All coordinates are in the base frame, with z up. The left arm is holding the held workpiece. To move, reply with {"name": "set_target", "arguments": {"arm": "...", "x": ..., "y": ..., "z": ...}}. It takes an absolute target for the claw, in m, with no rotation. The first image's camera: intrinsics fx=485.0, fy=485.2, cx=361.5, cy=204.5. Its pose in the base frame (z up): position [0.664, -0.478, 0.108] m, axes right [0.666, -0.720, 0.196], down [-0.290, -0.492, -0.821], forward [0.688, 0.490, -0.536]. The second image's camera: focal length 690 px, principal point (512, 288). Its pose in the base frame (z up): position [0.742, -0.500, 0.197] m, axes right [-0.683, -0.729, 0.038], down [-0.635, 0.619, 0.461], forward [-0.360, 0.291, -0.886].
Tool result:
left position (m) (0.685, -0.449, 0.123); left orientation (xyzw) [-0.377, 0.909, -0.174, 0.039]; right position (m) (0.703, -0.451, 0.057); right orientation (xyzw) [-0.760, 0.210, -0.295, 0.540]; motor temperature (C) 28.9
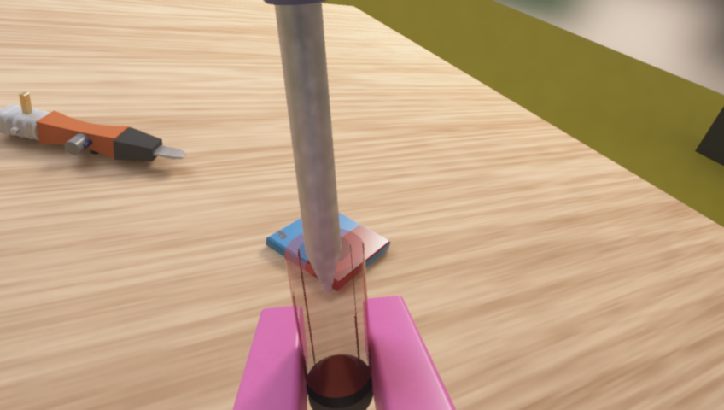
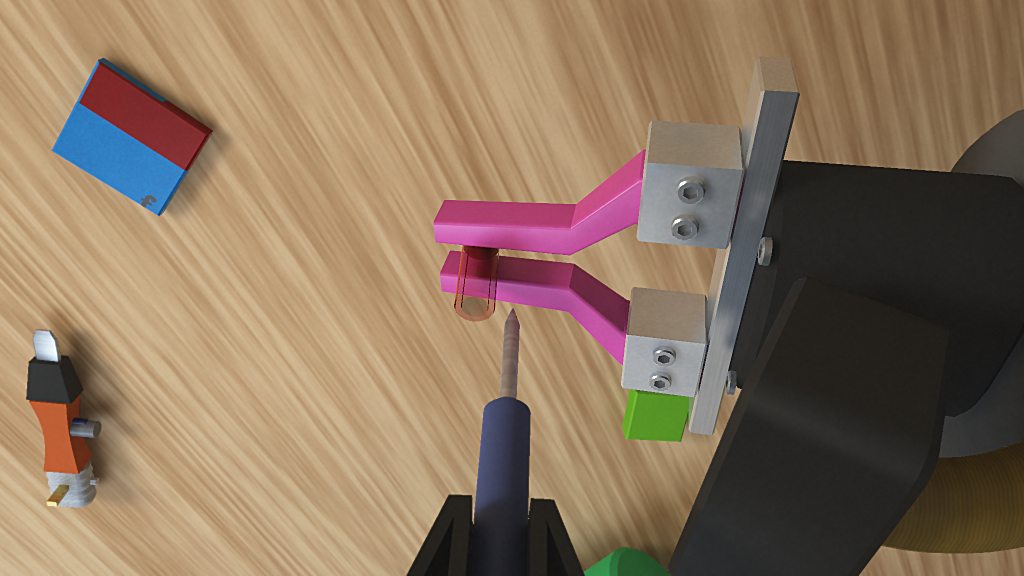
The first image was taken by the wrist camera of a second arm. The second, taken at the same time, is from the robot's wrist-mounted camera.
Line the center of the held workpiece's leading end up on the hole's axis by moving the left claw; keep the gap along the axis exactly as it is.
{"name": "set_target", "arguments": {"arm": "left", "x": 0.690, "y": -0.443, "z": 0.122}}

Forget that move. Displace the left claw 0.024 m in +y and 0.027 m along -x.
{"name": "set_target", "arguments": {"arm": "left", "x": 0.658, "y": -0.425, "z": 0.123}}
